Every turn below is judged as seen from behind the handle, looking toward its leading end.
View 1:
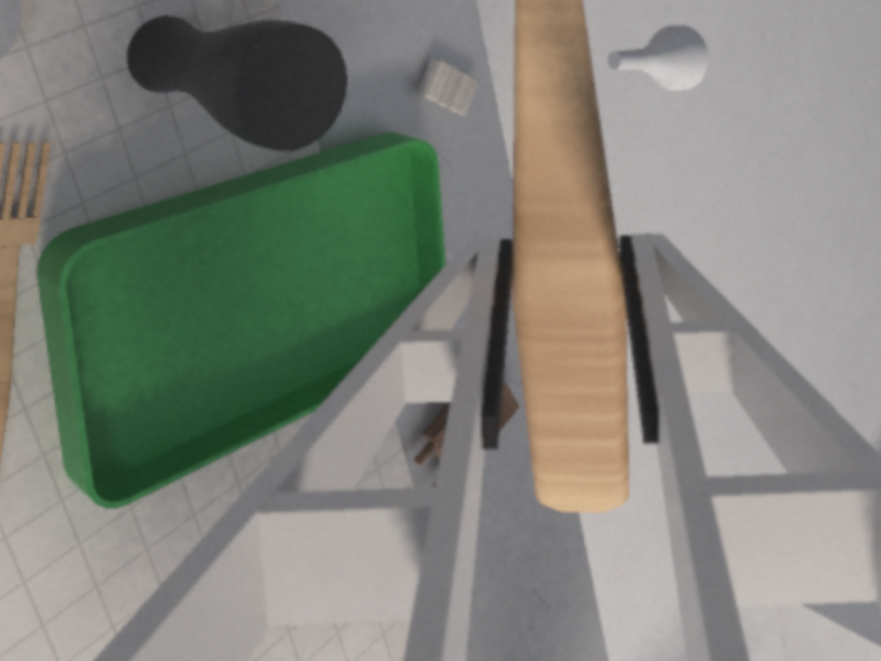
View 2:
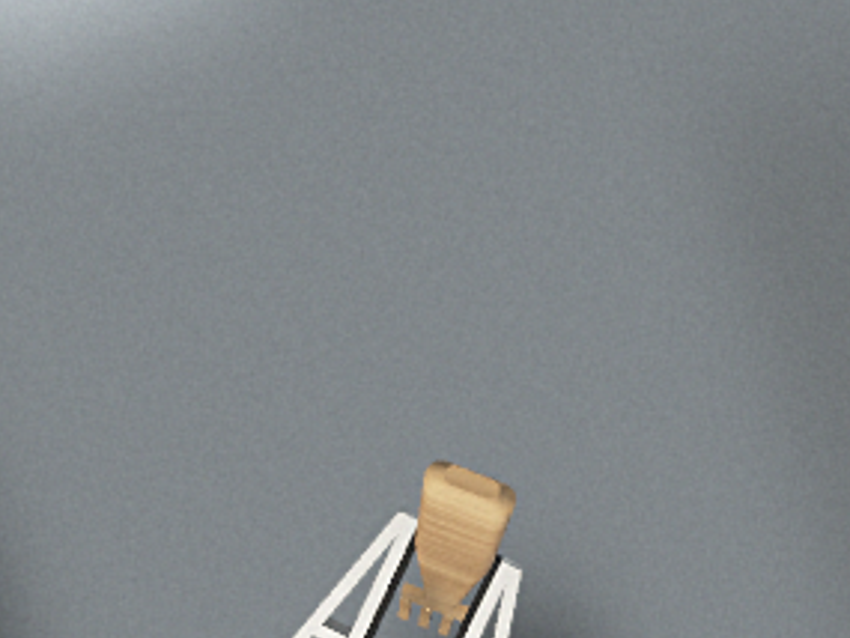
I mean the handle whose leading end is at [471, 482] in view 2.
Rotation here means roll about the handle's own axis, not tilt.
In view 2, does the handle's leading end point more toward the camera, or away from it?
Toward
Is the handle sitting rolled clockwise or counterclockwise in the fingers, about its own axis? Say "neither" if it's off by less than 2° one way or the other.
Clockwise
